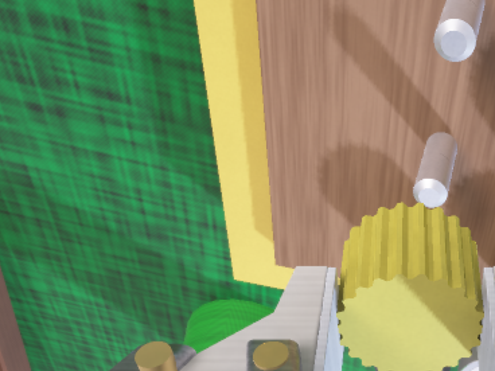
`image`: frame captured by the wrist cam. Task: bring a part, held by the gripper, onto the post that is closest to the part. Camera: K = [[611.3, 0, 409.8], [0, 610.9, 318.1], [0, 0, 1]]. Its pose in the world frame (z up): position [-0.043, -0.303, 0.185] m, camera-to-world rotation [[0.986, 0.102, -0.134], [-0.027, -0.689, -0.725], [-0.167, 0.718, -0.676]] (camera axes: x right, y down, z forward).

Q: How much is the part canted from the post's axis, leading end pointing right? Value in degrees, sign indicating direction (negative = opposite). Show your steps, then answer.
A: Leading end at (410, 257)
10 mm back along its center line: (410, 296)
If it were straight, that would be at (400, 296)
The difference has a component of 9.8 px right
At about 5.99 px/mm, that's 9.8 / 5.99 = 1.6 mm
Its tail end leans asin(1.6 / 10) = 9° that way, so its leading end points left
Answer: -9
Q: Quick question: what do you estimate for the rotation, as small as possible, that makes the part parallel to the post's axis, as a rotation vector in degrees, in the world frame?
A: [0, -10, 0]
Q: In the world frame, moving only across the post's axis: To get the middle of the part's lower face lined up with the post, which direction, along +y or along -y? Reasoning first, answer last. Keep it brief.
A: Move right ≈ 0.7 mm, along [0.98, -0.21, 0.00]
Move farther from the camera ≈ 9.4 mm, along [-0.21, -0.98, 0.00]
y: 0.7 × -0.21 + 9.4 × -0.98 = -9.4 mm
Answer: -y
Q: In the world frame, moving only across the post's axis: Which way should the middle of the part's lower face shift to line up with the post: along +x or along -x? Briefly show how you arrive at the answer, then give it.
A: Move right ≈ 0.7 mm, along [0.98, -0.21, 0.00]
Move farther from the camera ≈ 9.4 mm, along [-0.21, -0.98, 0.00]
x: 0.7 × 0.98 + 9.4 × -0.21 = -1.3 mm
Answer: -x
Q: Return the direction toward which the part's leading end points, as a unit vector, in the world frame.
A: [-0.17, 0.00, -0.99]
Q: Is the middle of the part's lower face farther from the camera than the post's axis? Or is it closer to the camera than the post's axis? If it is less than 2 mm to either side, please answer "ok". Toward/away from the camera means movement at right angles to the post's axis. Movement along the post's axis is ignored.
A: Closer
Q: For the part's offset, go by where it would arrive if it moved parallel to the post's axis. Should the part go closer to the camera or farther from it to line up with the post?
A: Farther
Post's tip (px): (429, 197)
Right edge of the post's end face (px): (439, 199)
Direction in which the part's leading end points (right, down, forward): [0.00, -0.72, 0.69]
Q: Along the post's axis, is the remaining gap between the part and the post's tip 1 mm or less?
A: No
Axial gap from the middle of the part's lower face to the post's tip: 31.5 mm
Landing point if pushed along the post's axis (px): (434, 161)
